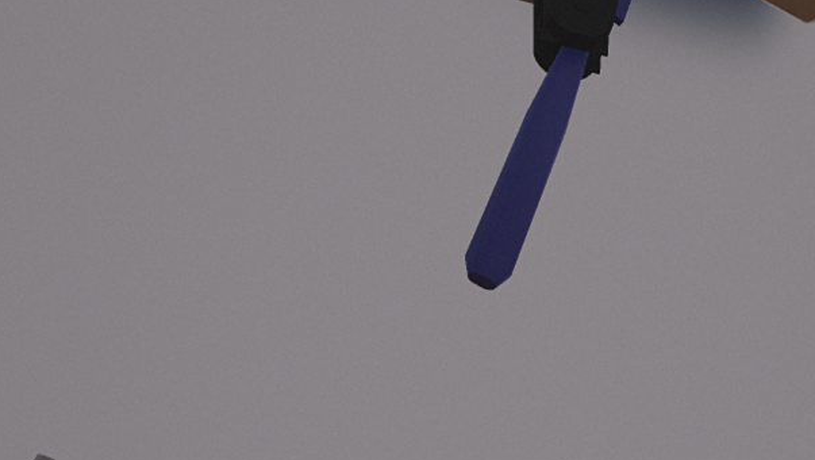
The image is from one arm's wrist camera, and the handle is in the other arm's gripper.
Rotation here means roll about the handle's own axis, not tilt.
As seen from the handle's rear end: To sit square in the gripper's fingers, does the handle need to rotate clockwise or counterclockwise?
clockwise
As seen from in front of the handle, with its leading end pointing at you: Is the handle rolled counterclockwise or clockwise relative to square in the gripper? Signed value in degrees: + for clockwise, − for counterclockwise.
17
